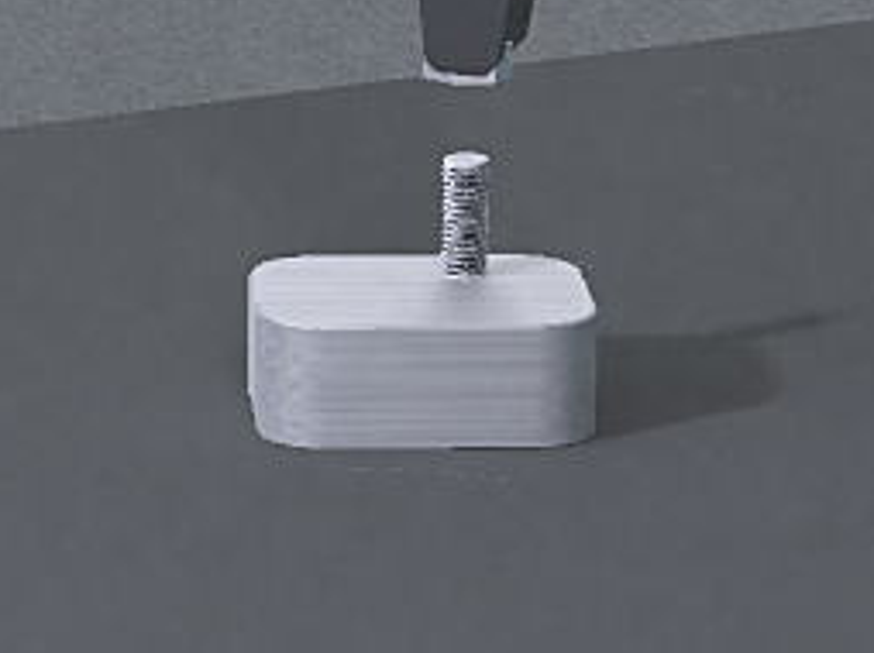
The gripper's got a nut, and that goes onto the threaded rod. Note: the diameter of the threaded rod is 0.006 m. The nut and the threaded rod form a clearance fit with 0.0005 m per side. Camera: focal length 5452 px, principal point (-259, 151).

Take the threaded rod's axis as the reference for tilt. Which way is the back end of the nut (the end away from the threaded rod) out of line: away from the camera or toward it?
Away from the camera
